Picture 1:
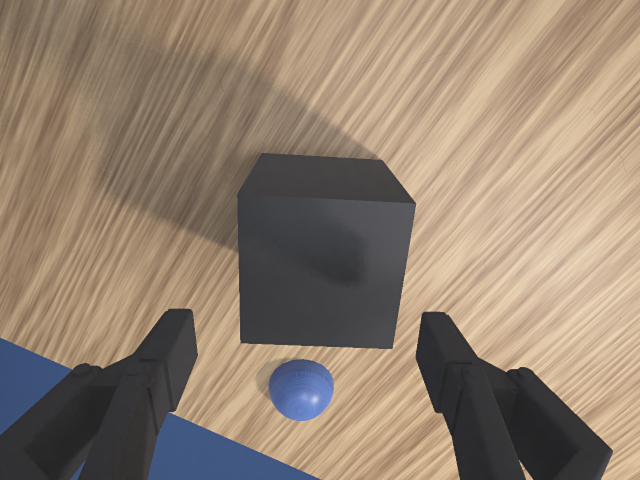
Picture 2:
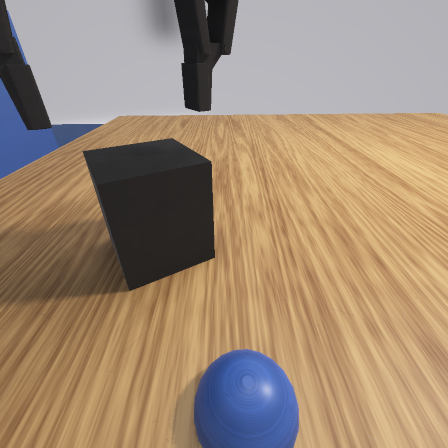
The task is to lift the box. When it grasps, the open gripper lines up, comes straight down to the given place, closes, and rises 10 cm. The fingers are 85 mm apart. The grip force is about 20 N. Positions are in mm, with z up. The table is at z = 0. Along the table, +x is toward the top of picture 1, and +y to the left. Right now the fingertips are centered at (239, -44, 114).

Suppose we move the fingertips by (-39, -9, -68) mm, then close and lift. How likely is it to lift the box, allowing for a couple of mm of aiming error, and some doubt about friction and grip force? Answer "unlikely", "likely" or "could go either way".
unlikely
